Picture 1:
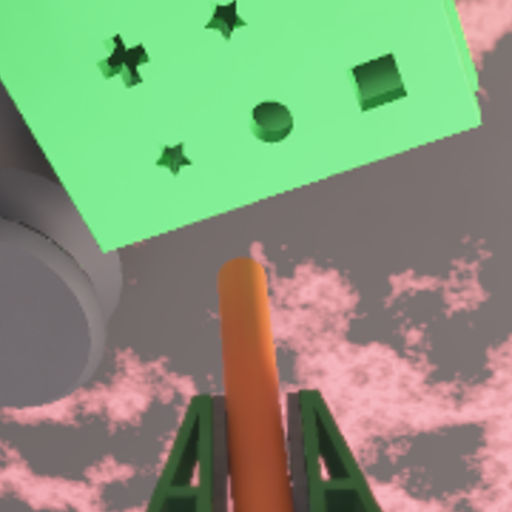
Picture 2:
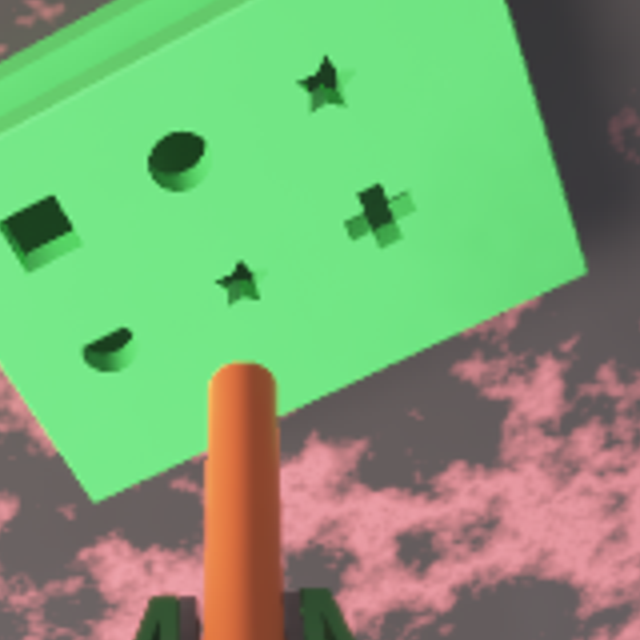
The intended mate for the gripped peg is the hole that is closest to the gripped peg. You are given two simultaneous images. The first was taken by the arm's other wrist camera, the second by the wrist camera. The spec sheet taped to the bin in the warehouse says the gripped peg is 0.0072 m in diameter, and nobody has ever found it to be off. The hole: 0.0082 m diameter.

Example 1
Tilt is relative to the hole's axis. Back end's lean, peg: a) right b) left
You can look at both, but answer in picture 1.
a

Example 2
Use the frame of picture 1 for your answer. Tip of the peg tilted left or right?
Left

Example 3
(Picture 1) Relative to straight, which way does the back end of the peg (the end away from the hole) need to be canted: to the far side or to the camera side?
Far side

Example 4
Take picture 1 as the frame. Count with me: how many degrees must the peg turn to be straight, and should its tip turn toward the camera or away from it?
2 degrees, toward the camera.
